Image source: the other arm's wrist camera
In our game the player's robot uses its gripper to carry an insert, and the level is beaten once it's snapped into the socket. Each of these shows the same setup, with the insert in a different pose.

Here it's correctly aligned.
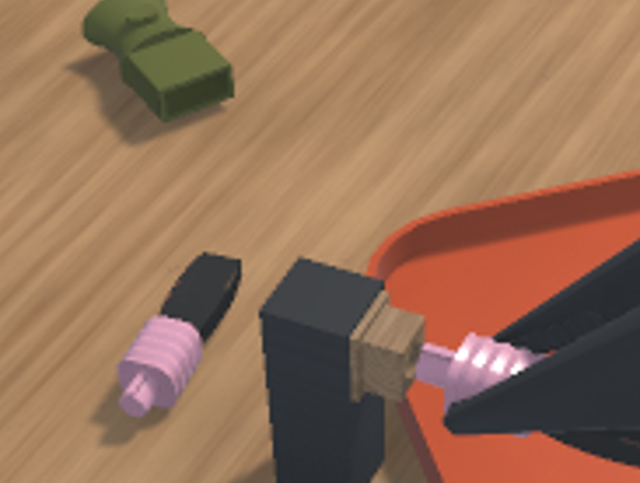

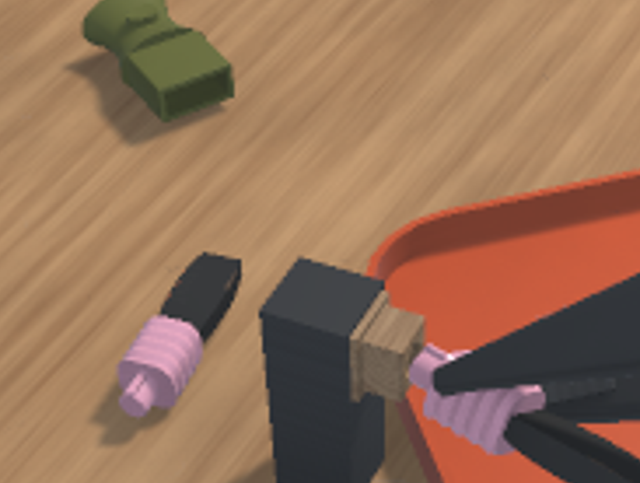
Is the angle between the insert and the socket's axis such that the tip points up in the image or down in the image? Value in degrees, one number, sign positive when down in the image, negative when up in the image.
-11
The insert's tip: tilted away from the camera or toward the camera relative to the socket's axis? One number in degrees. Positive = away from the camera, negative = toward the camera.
+12
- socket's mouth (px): (413,360)

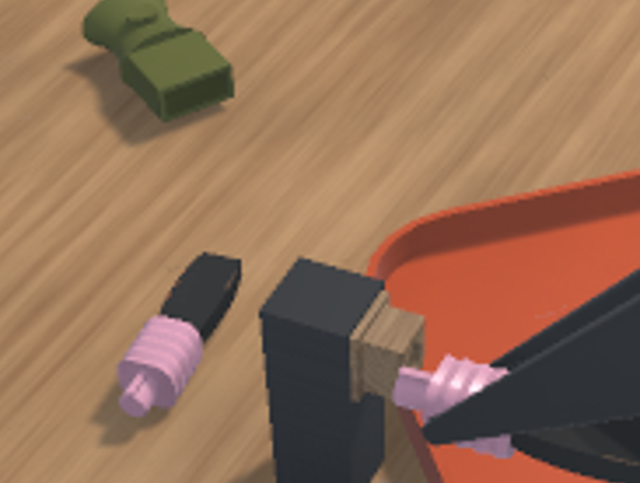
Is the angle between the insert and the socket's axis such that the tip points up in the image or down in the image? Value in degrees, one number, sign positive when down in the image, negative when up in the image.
+3
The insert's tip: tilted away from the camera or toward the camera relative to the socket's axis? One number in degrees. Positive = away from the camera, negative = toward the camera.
+1
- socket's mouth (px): (413,360)

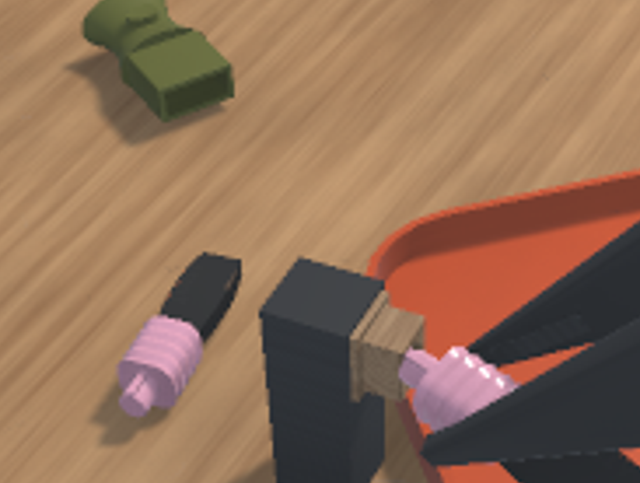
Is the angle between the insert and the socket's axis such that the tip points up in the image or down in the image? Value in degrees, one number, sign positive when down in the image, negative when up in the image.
-14
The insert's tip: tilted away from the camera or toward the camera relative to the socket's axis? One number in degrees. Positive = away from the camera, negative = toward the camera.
+13
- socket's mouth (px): (413,360)

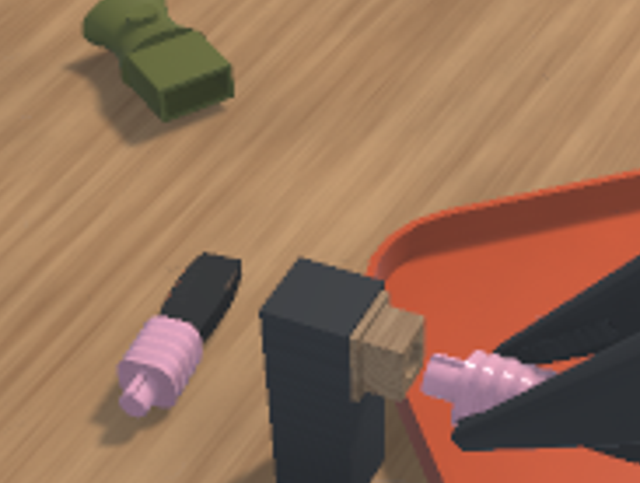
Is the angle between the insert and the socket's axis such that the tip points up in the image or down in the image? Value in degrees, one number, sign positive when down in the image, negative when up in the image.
+1
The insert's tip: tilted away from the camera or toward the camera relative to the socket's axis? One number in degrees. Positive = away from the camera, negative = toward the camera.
-3
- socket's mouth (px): (413,360)

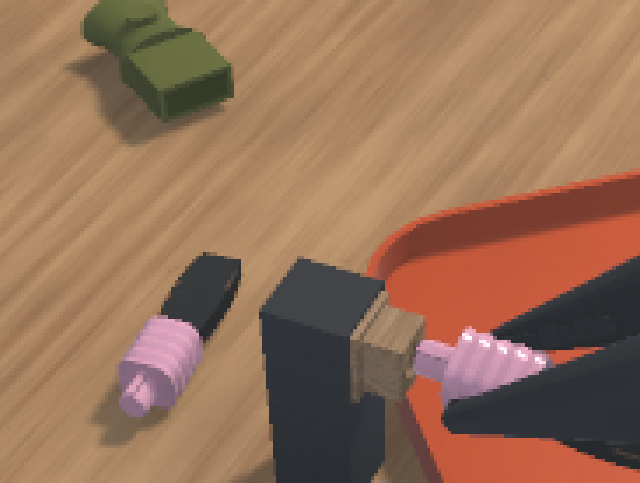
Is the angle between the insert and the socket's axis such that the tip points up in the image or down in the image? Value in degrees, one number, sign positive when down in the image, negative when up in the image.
-2
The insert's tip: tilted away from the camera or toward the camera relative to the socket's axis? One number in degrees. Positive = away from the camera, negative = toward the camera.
0
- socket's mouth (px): (413,360)

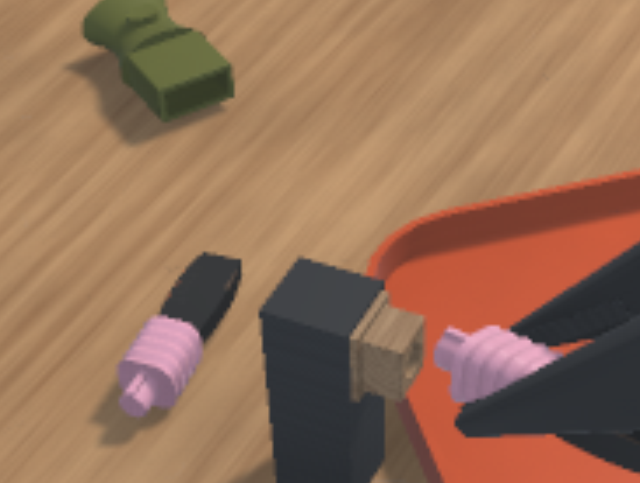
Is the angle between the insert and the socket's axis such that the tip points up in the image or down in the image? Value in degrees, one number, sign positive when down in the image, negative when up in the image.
-6
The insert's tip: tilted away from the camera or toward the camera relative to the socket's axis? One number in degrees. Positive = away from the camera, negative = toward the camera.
+17
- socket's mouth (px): (413,360)

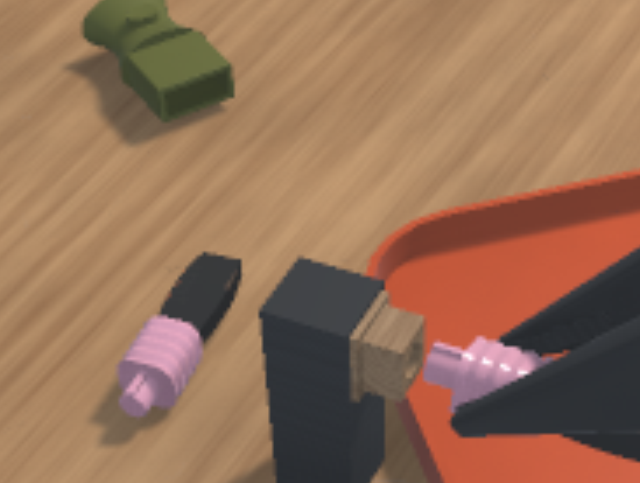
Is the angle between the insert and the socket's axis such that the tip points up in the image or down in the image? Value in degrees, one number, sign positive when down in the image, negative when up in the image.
0
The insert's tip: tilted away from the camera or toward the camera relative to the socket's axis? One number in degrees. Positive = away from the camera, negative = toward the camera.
-1
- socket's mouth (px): (413,360)
